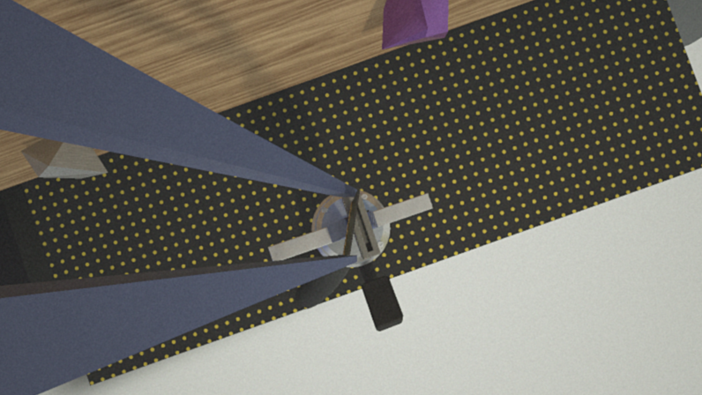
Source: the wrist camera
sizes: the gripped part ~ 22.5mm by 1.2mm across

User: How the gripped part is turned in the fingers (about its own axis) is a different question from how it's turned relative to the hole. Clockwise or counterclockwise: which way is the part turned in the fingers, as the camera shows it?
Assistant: clockwise
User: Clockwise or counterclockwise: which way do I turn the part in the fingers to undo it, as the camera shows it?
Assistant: counterclockwise
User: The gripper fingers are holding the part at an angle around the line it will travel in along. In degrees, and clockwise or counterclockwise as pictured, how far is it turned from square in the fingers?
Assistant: 8 degrees, clockwise
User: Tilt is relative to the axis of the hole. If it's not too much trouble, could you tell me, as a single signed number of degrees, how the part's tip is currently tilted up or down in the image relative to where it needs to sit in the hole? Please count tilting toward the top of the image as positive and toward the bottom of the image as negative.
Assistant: -5°
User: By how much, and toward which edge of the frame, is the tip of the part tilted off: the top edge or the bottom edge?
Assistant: 5° toward the bottom edge
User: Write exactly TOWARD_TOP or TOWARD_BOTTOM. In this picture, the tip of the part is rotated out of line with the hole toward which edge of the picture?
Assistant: TOWARD_BOTTOM
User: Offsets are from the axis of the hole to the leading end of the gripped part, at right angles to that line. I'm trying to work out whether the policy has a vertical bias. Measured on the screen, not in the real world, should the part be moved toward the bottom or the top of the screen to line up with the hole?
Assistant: Top
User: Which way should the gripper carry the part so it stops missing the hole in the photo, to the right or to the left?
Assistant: It should carry it to the right.
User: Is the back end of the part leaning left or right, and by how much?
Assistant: Right, 3°
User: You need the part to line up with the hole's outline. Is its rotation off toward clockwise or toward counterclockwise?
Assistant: It's off toward clockwise.
